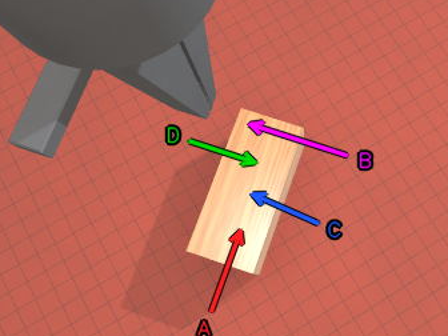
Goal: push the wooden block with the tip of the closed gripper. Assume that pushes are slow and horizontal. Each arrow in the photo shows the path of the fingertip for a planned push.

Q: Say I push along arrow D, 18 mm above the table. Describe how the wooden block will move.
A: It slides, and turns clockwise by about 20° (seen from above).
